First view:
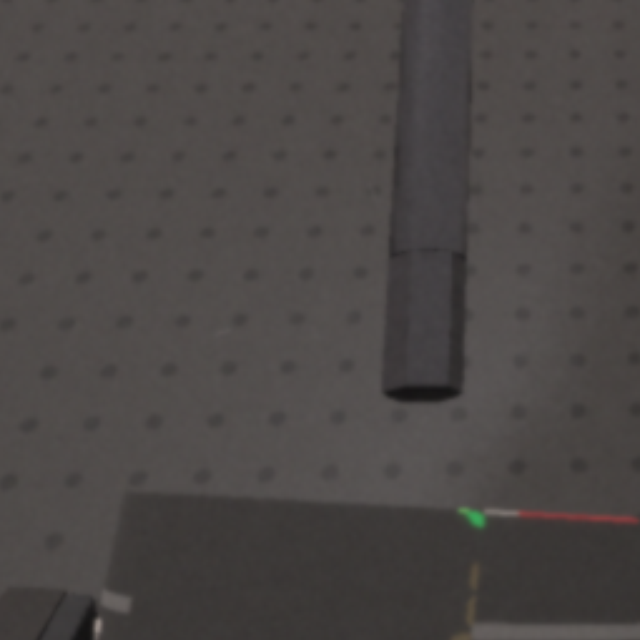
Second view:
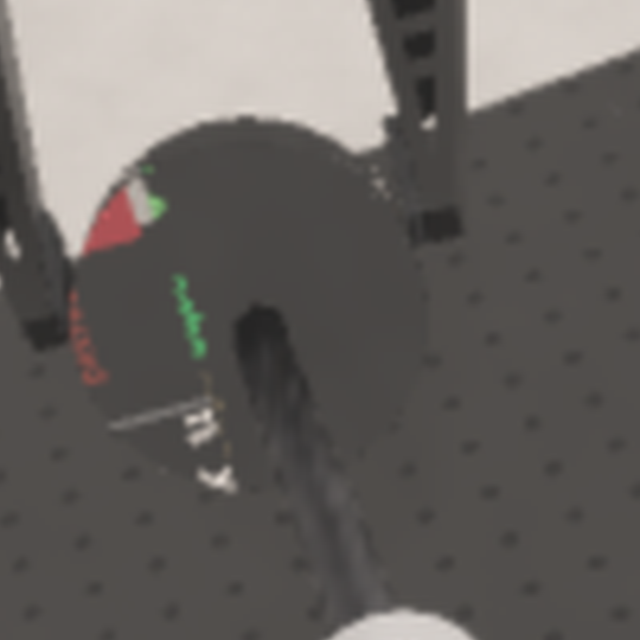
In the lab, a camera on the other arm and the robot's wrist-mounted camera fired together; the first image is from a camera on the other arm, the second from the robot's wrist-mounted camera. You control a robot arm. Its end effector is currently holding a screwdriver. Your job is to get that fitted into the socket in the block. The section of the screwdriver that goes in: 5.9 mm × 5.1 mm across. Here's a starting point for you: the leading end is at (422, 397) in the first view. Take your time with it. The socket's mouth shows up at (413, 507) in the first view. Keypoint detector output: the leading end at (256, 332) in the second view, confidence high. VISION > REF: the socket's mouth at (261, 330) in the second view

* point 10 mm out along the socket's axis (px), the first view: (430, 360)
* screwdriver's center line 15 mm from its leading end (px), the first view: (430, 196)
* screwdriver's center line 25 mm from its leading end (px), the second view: (286, 412)
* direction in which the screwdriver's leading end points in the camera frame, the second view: [-0.20, -0.43, 0.88]
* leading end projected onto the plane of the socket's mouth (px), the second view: (257, 315)
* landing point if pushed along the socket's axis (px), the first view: (409, 506)
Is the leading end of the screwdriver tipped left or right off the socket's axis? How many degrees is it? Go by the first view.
5° right
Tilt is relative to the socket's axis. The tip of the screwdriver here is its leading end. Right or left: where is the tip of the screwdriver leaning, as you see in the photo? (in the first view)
right
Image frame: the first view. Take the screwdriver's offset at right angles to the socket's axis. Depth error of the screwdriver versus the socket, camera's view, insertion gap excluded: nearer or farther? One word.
nearer
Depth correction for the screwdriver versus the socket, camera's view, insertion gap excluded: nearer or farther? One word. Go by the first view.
farther
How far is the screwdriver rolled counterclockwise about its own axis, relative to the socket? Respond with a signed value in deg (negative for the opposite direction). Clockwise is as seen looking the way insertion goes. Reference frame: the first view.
-13
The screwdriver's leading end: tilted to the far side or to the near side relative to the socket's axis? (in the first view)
near side
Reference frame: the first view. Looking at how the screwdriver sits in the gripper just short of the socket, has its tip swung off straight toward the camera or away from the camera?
Its tip has swung 6° toward the camera.
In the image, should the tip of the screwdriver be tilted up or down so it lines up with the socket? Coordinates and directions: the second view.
down
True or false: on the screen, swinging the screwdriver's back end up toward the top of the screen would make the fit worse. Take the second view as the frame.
False
